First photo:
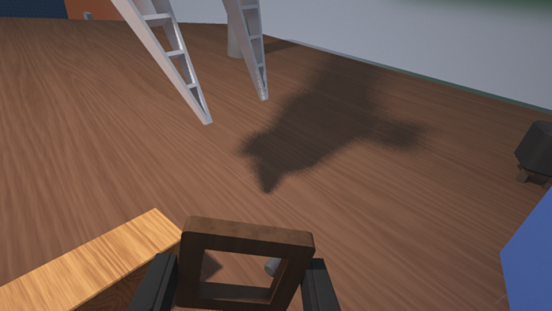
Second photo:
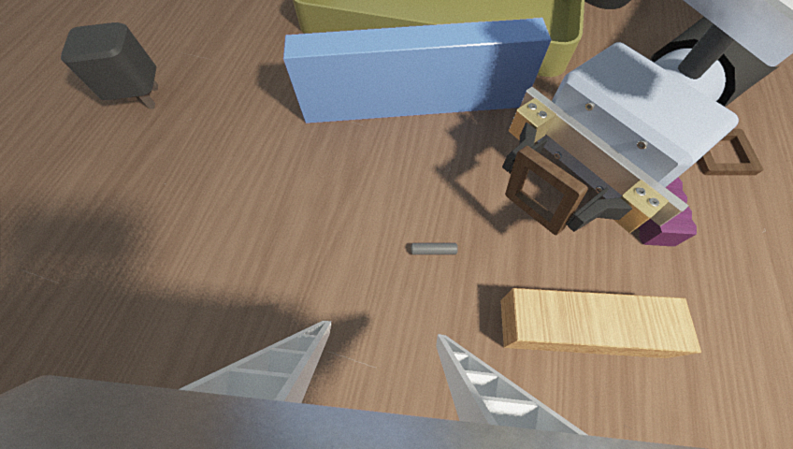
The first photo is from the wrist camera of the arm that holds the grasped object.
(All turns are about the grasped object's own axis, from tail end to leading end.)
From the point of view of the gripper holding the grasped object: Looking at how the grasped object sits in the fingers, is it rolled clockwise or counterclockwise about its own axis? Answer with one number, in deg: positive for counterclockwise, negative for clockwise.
-8
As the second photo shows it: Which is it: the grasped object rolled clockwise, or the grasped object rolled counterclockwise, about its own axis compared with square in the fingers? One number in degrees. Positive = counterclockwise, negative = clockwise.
8
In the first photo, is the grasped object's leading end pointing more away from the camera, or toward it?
away
